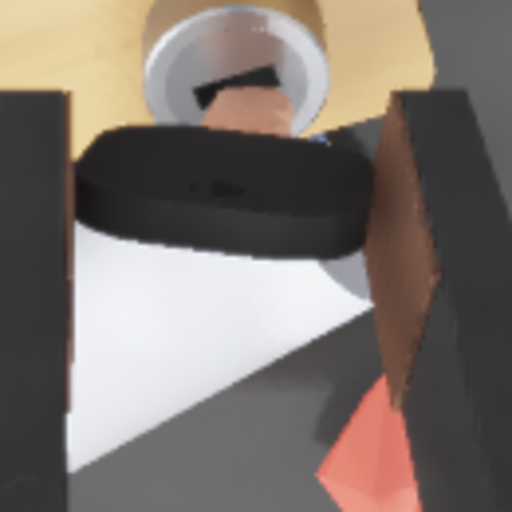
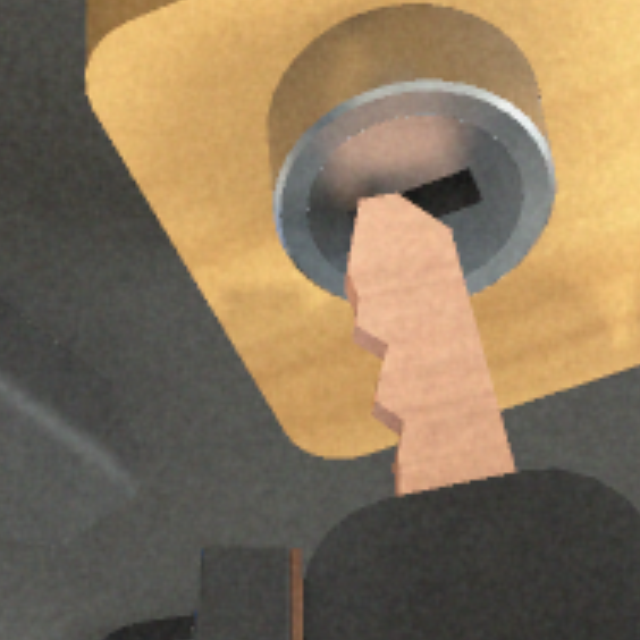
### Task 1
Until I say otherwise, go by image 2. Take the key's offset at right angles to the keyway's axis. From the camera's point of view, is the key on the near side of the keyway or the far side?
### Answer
The near side.
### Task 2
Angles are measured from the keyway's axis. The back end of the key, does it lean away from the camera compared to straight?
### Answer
Yes
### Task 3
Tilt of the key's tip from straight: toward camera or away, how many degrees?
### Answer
Toward, 25.2°
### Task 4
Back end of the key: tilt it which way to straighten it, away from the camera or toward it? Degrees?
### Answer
Toward the camera, 25.2°
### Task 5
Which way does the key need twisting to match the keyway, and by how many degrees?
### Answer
Counterclockwise, 23.1°
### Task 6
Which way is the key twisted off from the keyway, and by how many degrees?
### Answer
Clockwise, 23.1°
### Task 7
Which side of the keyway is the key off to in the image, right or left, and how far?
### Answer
Left, 2.4 mm
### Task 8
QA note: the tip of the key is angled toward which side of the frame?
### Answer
Left
